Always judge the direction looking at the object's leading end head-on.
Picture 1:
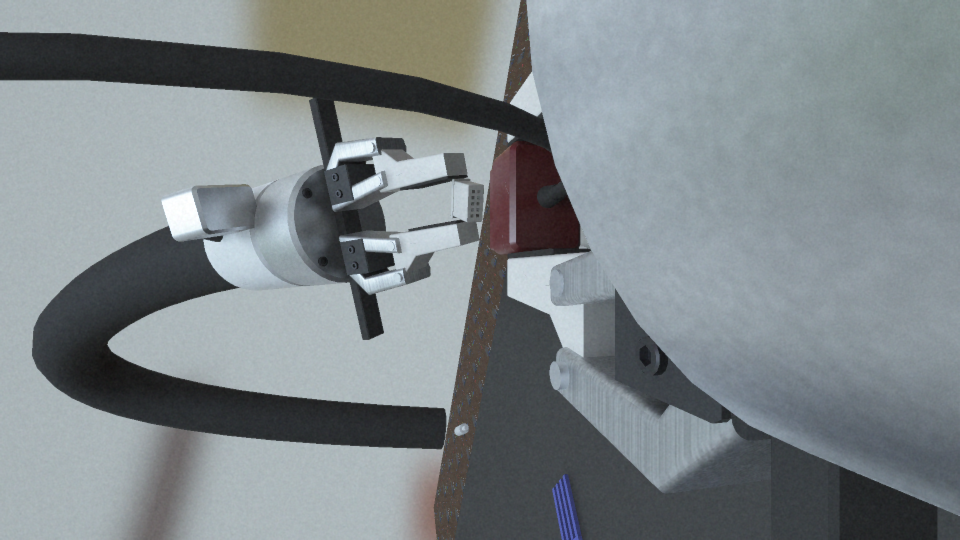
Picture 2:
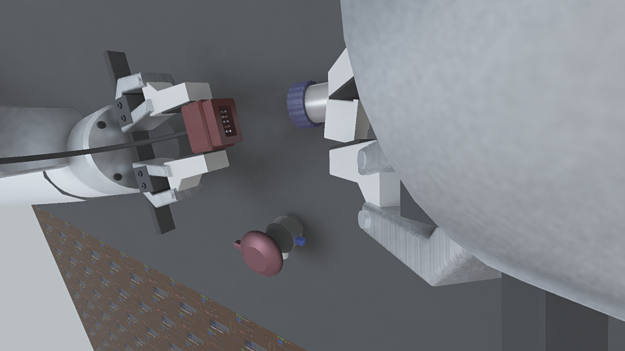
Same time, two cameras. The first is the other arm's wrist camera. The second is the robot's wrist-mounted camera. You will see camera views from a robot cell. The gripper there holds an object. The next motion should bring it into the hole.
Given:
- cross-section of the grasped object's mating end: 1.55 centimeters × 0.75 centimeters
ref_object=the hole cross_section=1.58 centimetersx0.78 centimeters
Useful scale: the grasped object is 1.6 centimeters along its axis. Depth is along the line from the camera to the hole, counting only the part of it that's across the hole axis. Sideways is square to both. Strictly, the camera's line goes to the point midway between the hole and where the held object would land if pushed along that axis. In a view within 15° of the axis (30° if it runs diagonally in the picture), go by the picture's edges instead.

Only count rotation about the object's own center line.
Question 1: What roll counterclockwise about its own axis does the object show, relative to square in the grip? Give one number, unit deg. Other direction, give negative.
-8
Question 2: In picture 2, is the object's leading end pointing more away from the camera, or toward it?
Away
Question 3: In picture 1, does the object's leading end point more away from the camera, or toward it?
Toward
